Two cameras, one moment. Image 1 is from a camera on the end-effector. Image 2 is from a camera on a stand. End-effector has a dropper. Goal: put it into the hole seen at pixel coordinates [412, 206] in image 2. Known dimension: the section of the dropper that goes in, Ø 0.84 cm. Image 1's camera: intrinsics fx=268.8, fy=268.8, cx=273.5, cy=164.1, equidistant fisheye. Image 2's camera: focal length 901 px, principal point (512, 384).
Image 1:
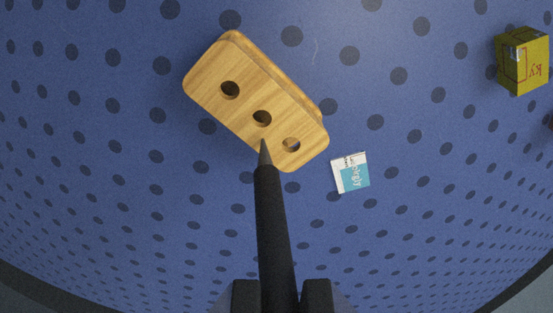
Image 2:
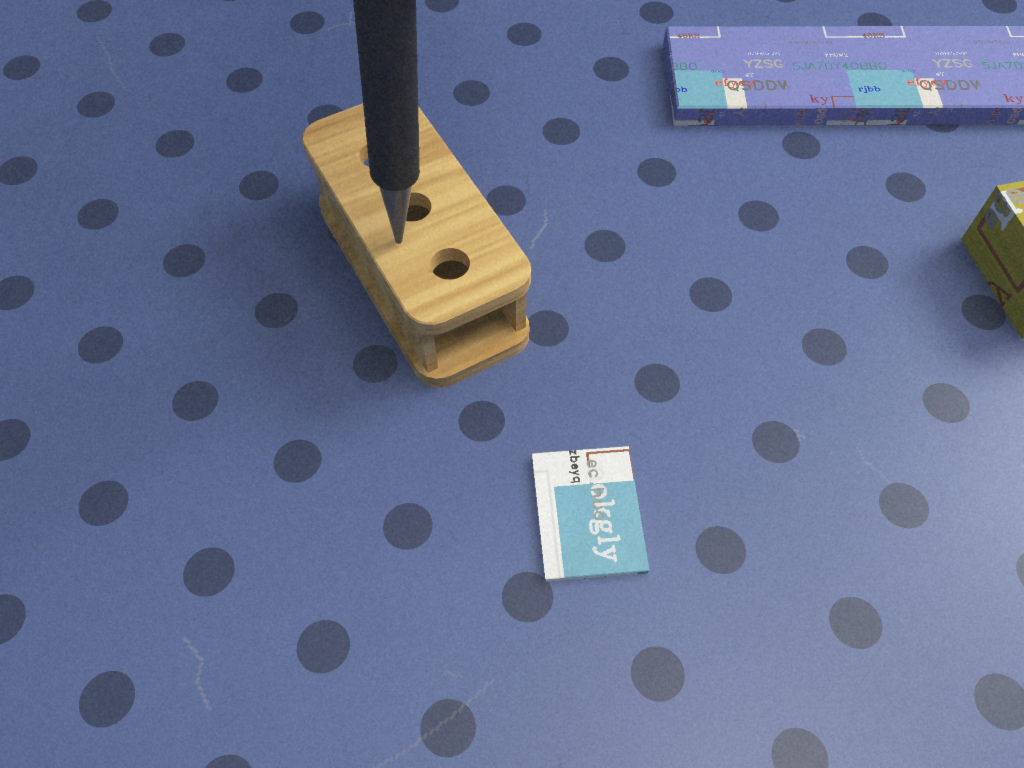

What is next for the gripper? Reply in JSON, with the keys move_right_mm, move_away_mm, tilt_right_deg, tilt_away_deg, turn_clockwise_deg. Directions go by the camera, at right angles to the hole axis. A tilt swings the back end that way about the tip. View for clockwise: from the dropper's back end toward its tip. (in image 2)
{"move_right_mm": 4.6, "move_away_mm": 10.5, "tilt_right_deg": -4, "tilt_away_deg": 4, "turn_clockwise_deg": 0}
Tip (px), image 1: (262, 139)
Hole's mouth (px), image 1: (261, 118)
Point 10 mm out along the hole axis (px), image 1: (260, 129)
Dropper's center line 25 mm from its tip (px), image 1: (266, 173)
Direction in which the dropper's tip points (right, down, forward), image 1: [-0.09, -0.64, 0.77]
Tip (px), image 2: (398, 241)
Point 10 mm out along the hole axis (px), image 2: (408, 178)
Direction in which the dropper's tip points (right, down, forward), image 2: [-0.08, 0.45, 0.89]
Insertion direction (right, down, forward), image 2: [0.00, 0.51, 0.86]
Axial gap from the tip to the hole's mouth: 0.2 mm
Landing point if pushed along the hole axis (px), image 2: (398, 241)
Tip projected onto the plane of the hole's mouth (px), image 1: (262, 139)
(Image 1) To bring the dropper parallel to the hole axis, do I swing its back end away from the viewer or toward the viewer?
Toward
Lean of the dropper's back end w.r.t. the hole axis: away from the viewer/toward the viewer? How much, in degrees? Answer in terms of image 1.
Away, 2°
